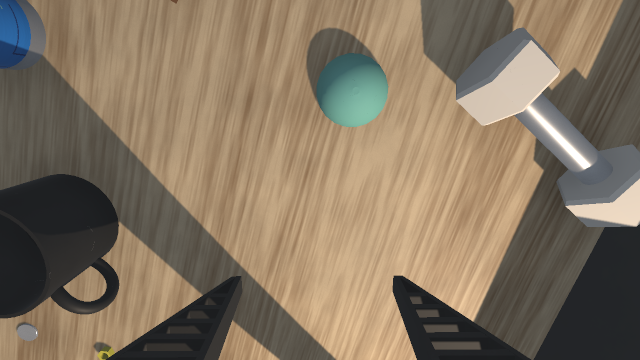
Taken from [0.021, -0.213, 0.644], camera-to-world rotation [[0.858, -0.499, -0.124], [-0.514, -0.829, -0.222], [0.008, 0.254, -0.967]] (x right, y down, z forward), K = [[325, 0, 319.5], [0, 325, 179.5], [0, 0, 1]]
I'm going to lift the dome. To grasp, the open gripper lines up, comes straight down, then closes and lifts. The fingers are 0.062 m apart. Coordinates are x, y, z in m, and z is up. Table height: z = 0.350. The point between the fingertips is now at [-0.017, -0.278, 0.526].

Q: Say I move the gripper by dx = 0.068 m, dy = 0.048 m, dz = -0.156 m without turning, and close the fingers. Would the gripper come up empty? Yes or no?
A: Yes

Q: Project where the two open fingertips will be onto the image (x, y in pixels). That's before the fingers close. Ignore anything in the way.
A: [320, 93] and [396, 93]

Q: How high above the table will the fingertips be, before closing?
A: 0.020 m
